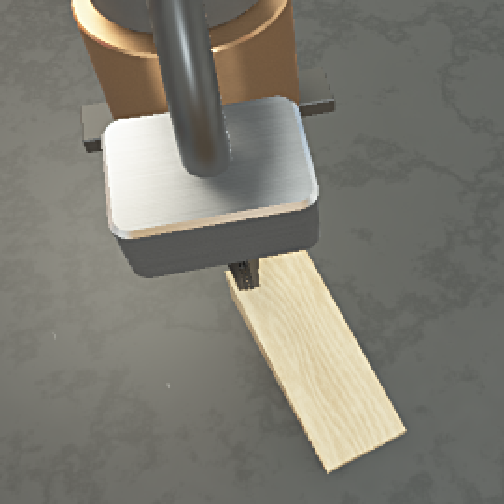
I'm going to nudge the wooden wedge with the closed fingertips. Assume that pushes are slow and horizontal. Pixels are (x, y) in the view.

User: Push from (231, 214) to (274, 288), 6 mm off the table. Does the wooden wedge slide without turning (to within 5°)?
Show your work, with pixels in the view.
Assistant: In the view, it goes mostly down.
The center of mass is at (300, 331).
The push's line passes through the center of mass.
Pushing down, through the center of mass, slides it with almost no turn.
Answer: Yes
